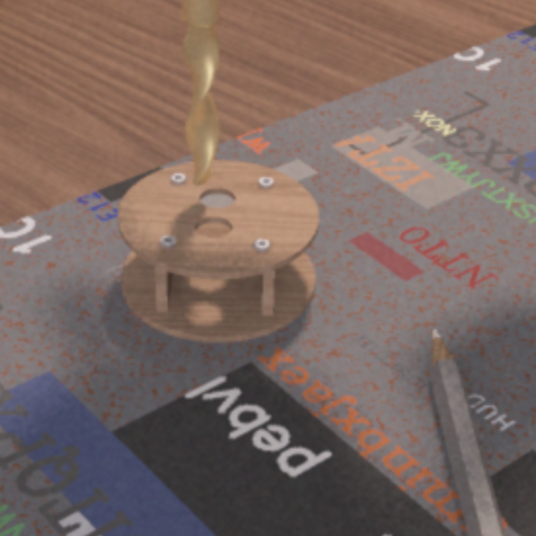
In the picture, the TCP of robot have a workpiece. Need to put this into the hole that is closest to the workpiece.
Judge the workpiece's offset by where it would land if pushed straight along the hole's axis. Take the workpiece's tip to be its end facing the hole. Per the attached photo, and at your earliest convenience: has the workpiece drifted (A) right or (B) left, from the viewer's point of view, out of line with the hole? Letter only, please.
B

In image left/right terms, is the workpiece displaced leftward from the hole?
Yes

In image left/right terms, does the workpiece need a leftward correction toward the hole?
No

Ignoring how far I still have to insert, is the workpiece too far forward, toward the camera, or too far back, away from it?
It's too far forward.

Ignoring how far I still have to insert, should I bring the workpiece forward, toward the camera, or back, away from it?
I should bring it back.
